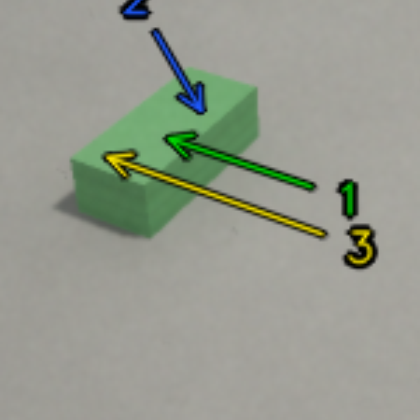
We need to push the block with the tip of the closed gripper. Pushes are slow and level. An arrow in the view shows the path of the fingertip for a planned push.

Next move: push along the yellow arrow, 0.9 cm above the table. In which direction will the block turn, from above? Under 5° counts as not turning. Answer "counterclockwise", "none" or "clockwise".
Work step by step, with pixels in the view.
The push goes from (323, 234) to (108, 157).
In the view, it goes mostly left.
The center of mass is at (171, 146).
The push's line passes below the center of mass.
Pushing left, below the center of mass, turns it clockwise.
Answer: clockwise
